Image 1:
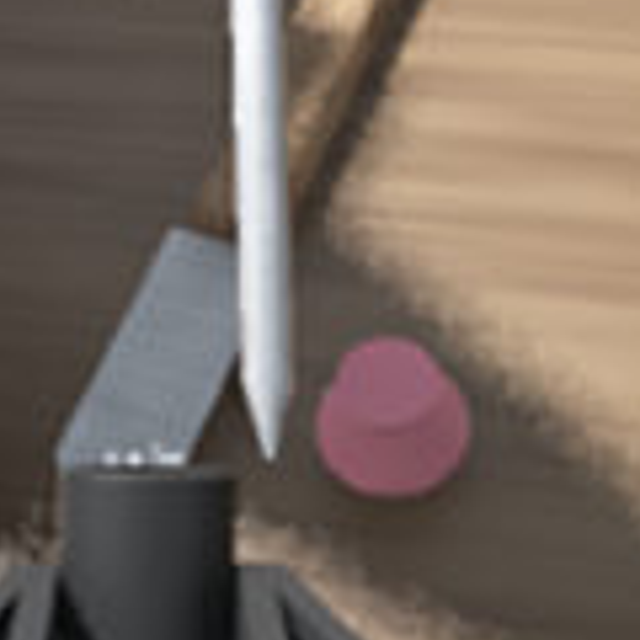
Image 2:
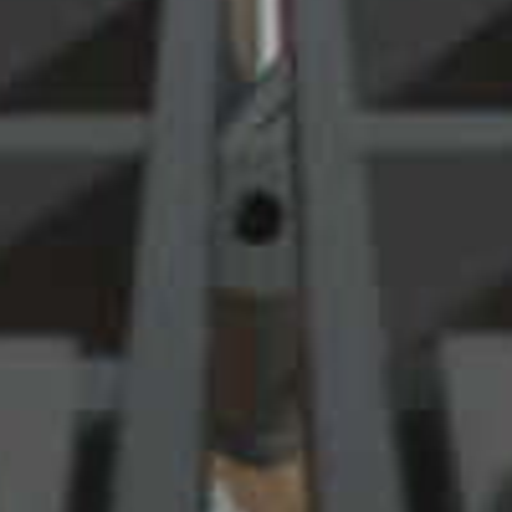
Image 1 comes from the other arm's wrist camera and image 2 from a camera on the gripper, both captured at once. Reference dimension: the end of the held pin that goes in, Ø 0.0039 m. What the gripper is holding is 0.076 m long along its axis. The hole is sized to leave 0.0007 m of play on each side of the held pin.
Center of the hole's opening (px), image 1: [149, 469]
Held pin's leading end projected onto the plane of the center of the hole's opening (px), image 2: [254, 91]
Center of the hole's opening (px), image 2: [256, 217]
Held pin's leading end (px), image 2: [254, 83]
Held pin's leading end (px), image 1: [271, 457]
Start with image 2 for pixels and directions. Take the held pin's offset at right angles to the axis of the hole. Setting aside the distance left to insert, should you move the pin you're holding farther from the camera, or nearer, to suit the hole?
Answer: Nearer
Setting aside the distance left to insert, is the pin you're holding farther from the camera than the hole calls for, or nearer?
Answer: Farther
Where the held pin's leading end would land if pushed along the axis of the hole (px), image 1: [271, 477]
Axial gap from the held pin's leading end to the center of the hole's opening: 1.5 mm
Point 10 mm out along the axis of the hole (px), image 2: [254, 157]
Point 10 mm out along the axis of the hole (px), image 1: [150, 345]
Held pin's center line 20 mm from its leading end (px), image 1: [263, 196]
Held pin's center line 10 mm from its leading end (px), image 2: [254, 25]
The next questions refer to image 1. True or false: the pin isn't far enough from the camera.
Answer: True
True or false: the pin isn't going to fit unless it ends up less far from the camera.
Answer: False
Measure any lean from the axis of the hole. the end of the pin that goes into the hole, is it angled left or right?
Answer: right
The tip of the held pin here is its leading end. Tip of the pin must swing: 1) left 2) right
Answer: 1
